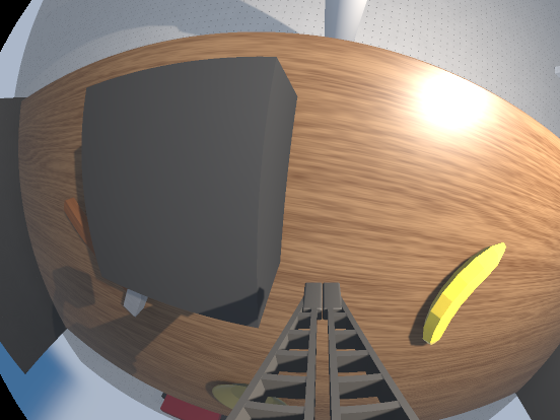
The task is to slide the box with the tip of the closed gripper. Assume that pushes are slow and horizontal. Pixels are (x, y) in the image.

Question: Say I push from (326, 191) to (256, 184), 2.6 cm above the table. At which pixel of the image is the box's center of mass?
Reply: (182, 184)

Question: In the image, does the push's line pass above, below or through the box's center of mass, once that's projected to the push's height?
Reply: Through it

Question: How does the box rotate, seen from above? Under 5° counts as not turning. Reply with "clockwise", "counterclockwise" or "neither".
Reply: neither
